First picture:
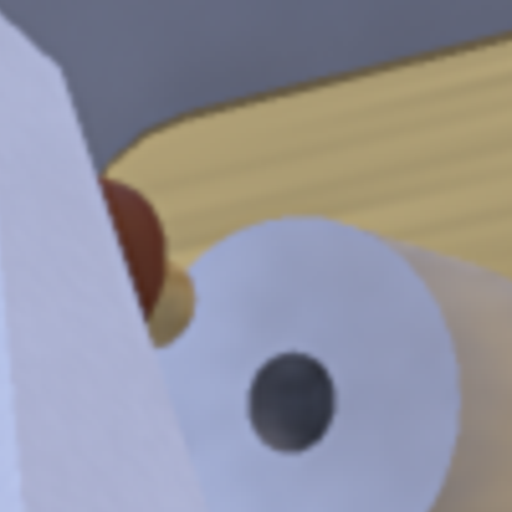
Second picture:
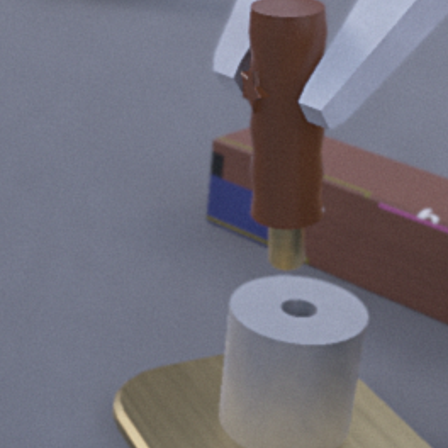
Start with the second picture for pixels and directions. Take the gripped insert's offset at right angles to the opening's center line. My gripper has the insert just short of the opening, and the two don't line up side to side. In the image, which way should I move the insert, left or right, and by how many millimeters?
Right, 2.4 mm
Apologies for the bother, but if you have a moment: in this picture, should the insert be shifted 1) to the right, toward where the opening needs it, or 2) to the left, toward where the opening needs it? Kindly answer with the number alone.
1
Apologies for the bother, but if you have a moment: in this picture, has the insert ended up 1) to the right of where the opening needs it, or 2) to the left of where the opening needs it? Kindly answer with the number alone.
2
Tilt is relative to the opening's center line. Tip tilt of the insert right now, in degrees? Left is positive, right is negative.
-5.8°
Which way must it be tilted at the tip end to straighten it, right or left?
left
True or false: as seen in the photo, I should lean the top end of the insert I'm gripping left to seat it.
False
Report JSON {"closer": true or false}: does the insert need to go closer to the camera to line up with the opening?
{"closer": false}
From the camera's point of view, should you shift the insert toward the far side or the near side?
The far side
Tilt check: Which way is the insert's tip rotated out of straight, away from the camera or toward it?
The tip is rotated 4.3° away from the camera.
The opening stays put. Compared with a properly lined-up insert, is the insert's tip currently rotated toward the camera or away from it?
The tip is rotated 4.3° away from the camera.
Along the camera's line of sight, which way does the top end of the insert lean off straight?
Toward the camera
